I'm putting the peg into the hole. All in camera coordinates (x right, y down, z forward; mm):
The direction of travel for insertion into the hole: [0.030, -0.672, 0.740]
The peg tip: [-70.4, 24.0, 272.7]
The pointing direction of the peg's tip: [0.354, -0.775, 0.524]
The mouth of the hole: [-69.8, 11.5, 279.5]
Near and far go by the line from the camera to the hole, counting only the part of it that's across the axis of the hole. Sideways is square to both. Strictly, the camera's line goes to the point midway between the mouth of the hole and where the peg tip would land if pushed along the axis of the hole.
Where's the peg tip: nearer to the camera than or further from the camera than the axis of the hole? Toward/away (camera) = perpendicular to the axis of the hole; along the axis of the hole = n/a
further

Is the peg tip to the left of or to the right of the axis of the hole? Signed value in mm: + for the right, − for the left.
2

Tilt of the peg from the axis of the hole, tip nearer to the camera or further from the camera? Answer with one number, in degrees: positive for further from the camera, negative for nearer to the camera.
-19.3

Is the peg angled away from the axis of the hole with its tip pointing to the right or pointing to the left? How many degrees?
13.1° right
